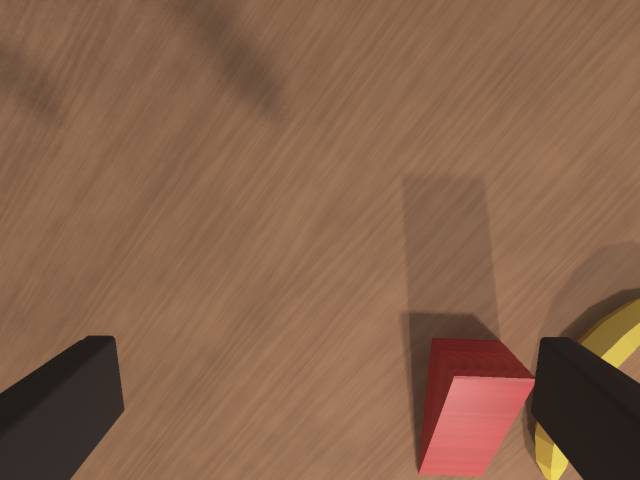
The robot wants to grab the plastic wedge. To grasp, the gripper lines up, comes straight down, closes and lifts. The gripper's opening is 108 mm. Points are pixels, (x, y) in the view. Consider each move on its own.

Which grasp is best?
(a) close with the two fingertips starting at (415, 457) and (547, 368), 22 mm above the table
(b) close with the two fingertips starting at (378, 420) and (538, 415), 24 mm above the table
(b)

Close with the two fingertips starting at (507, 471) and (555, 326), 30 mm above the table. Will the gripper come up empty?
Yes

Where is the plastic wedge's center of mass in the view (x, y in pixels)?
(467, 402)

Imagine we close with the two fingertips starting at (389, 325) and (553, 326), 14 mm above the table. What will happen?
The fingers miss it, and close on air.

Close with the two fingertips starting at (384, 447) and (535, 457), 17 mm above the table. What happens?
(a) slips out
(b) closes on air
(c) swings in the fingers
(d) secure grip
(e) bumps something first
e
